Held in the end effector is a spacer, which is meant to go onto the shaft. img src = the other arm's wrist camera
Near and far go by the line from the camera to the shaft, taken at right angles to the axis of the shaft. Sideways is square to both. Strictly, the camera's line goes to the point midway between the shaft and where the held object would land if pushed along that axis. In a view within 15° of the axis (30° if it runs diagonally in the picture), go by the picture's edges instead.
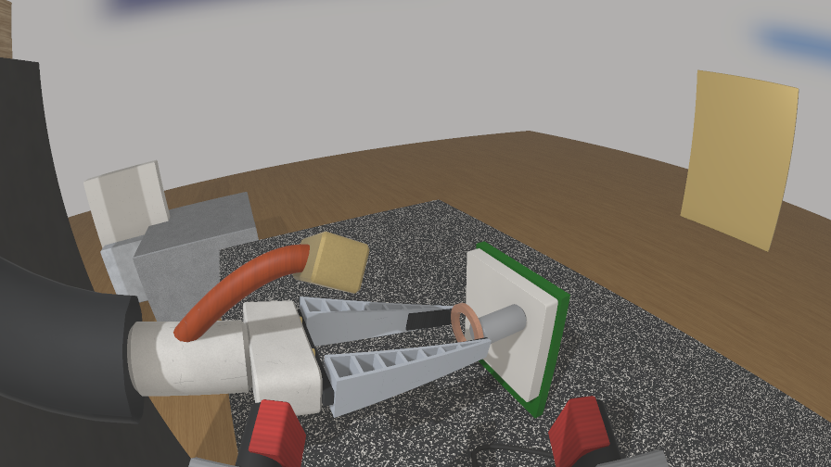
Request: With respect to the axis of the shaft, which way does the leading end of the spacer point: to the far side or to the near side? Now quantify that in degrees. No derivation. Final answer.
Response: Near side, 1 degree

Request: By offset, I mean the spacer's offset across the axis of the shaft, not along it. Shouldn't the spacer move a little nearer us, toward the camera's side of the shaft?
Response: Yes

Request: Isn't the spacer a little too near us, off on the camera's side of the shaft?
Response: No
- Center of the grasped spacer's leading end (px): [469, 328]
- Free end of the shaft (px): [476, 334]
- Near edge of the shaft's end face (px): [481, 332]
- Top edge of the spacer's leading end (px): [459, 303]
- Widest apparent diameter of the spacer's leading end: 53 px
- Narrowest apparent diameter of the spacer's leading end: 23 px
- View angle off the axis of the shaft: 63 degrees
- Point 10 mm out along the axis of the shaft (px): [464, 338]
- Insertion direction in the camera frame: [0.90, -0.22, 0.39]

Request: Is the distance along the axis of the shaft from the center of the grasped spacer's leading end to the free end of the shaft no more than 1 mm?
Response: Yes
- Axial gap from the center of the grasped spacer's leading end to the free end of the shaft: 0.0006 m
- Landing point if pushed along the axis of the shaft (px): [469, 328]
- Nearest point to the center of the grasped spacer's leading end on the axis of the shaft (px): [475, 334]
